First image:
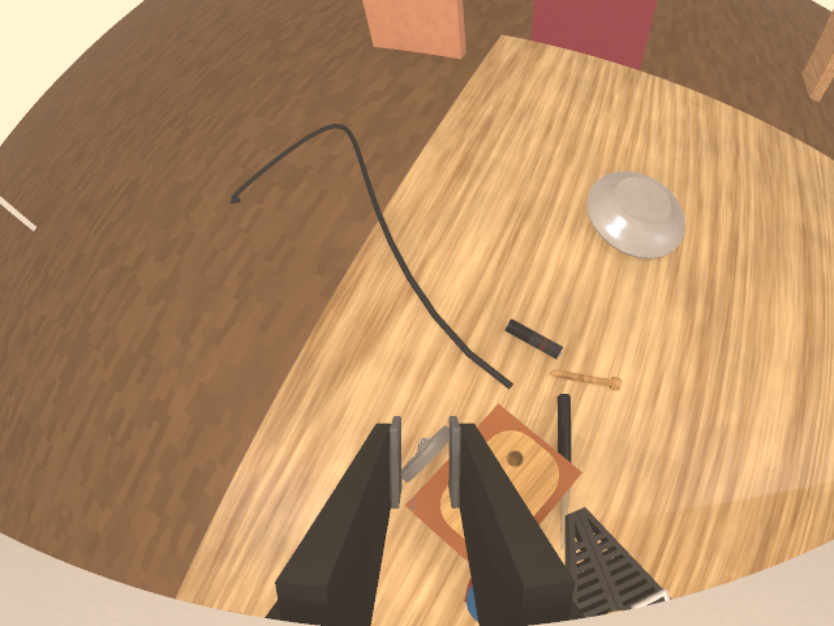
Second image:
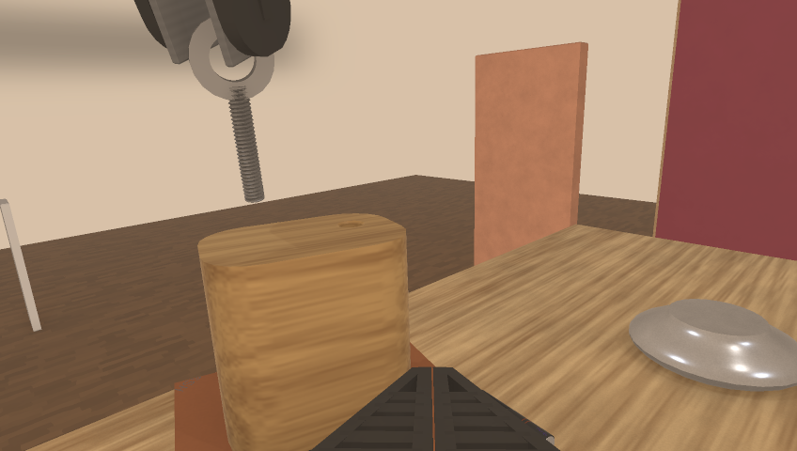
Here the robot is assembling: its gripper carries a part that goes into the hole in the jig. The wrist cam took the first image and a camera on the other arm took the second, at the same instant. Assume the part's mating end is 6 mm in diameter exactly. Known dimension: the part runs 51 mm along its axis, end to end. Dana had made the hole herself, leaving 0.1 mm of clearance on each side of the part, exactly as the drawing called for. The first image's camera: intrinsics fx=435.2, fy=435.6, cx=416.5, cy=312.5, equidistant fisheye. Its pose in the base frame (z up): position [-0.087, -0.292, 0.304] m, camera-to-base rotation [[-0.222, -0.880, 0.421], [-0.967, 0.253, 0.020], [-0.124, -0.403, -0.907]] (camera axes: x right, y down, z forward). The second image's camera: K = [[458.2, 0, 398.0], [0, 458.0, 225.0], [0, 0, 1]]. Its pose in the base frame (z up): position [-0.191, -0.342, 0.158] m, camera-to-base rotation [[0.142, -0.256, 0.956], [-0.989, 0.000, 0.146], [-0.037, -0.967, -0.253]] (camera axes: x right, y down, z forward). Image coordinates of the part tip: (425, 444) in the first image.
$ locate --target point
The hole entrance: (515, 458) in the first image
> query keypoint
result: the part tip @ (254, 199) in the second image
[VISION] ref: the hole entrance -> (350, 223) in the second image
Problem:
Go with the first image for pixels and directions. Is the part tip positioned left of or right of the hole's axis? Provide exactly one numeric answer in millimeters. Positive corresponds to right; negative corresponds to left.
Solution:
-35
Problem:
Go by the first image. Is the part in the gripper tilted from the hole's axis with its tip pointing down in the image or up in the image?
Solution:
Up
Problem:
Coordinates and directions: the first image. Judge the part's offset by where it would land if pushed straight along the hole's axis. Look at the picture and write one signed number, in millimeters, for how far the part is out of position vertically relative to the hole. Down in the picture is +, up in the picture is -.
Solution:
-7 mm
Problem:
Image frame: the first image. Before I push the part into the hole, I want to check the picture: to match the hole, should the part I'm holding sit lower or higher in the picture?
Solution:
lower
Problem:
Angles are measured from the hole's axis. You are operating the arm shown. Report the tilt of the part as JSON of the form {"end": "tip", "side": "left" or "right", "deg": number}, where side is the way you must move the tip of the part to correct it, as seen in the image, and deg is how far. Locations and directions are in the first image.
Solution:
{"end": "tip", "side": "right", "deg": 6}
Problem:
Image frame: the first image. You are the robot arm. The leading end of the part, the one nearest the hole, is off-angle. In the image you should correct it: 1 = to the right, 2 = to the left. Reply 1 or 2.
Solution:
1
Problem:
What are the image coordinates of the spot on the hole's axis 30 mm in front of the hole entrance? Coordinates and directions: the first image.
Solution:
(523, 451)
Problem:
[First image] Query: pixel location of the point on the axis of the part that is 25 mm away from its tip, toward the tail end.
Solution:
(425, 449)
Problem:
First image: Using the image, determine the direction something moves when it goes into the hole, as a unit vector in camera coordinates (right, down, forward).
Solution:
[0.12, 0.40, 0.91]
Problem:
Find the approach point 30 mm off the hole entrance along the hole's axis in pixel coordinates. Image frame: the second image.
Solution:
(343, 106)
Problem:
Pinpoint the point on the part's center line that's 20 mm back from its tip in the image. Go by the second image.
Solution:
(244, 133)
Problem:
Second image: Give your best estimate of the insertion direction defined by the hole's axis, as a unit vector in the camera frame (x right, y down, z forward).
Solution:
[0.04, 0.97, 0.25]
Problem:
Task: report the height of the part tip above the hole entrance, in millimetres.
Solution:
4
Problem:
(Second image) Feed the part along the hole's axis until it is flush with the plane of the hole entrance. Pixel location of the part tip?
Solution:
(256, 212)
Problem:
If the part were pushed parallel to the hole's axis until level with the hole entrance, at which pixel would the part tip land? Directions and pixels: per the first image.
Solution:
(426, 445)
